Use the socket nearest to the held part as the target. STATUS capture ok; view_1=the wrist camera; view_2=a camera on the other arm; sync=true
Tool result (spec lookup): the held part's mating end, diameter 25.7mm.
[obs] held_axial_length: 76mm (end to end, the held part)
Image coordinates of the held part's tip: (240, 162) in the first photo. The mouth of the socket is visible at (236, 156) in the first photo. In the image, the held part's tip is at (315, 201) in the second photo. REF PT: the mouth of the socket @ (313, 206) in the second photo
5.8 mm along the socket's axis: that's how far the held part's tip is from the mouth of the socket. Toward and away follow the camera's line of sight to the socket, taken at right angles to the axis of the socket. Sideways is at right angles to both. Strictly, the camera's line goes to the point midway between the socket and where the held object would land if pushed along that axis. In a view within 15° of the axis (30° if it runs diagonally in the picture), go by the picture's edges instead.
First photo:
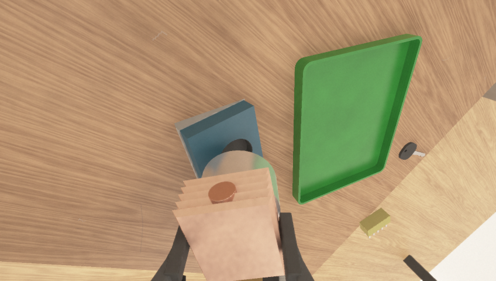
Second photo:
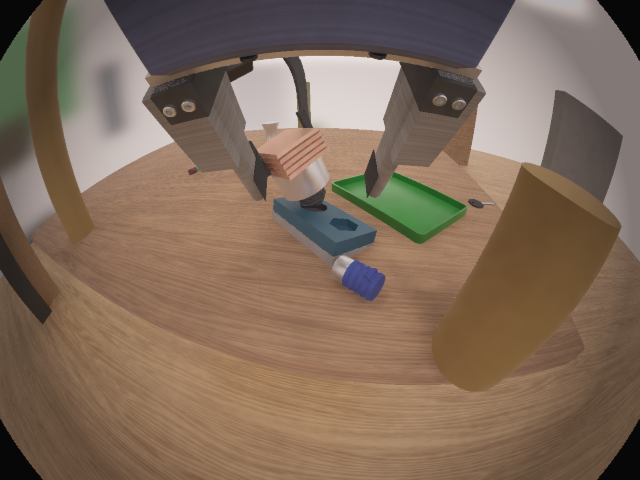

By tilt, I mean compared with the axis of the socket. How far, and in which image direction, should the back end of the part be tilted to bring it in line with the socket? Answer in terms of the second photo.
30.0° to the right
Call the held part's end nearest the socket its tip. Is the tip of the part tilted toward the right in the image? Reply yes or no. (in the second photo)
yes
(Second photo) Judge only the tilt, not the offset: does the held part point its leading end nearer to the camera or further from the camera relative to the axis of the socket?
further
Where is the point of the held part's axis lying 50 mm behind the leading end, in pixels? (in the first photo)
(237, 210)
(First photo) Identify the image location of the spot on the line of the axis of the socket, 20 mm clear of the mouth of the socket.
(251, 169)
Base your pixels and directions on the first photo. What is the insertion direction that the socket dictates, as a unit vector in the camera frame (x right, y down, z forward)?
[-0.55, -0.42, 0.72]
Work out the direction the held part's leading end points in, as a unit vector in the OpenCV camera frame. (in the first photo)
[0.01, -0.50, 0.87]
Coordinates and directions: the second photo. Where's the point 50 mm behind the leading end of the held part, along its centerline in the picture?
(294, 163)
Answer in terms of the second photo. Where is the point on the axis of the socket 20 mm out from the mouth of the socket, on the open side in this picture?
(316, 188)
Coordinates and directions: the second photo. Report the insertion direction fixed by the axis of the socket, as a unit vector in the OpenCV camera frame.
[-0.14, 0.86, 0.49]
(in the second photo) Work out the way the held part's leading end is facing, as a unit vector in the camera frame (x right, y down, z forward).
[0.39, 0.65, 0.66]
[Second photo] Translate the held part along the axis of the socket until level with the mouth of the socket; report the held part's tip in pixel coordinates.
(314, 206)
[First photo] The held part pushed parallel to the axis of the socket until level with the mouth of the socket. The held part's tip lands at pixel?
(236, 158)
